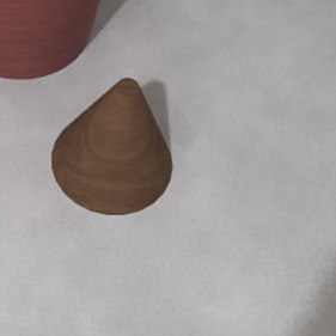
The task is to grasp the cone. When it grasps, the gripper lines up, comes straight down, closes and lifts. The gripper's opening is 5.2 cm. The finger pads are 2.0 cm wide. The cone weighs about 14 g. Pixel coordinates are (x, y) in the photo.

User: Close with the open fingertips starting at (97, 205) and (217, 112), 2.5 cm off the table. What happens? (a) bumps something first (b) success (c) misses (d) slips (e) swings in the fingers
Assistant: d
